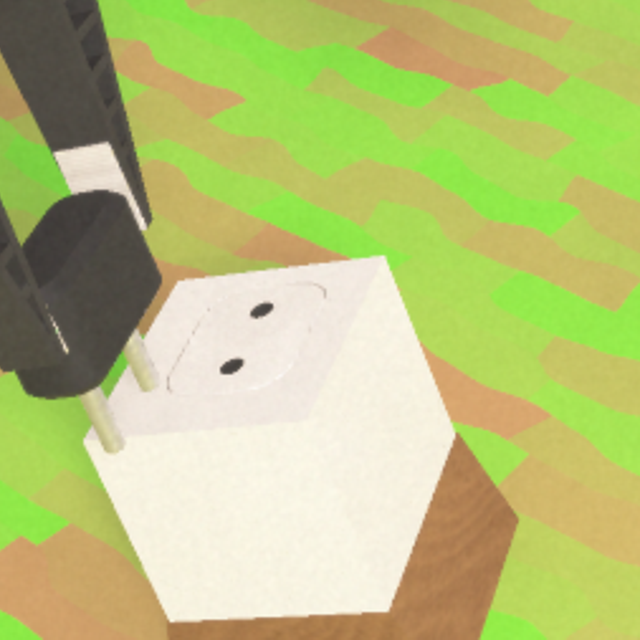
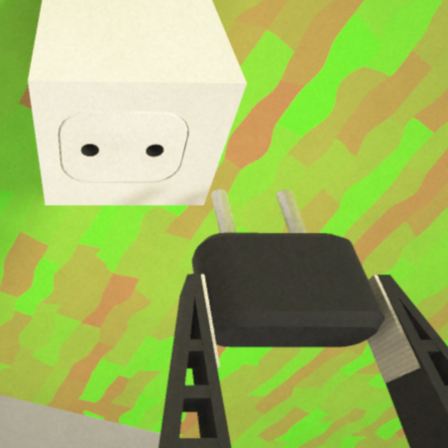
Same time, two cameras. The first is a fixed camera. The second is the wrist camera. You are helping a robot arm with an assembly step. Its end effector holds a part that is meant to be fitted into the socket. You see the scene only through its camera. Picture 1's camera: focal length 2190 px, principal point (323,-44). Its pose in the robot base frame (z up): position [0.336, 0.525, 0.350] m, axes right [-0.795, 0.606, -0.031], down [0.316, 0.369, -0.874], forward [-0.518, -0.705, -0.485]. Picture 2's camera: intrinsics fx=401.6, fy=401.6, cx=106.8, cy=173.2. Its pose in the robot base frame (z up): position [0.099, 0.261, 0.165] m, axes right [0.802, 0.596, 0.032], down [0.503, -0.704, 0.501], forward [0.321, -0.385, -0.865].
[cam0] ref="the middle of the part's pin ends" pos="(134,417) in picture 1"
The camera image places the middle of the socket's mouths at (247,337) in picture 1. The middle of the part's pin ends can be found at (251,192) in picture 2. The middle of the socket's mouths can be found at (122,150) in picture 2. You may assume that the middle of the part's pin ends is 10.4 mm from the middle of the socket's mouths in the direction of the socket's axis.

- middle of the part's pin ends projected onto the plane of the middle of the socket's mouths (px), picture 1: (154,459)
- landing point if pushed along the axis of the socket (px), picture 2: (242,166)
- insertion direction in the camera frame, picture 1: [0.34, 0.87, 0.37]
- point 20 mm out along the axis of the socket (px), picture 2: (126,205)
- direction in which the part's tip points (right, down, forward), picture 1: [0.34, 0.87, 0.35]
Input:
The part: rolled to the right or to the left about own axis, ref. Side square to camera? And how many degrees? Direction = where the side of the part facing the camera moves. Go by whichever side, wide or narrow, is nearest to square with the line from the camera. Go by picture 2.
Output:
25 degrees right
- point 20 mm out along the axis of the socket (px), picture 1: (213,259)
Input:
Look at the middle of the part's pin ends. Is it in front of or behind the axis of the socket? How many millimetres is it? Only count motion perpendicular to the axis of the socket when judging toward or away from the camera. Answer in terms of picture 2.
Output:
17.8 mm behind
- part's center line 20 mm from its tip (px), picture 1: (95,333)
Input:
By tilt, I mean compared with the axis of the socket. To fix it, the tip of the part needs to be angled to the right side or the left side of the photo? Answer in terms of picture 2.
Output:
It needs to be angled to the left side.
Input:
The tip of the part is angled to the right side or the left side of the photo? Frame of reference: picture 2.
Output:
It is angled to the right side.
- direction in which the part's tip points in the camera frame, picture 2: [0.00, -0.76, 0.65]
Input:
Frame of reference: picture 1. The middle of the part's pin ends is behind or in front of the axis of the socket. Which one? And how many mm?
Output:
27.0 mm in front
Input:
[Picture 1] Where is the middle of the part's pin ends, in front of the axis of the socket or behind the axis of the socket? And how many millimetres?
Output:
27.0 mm in front
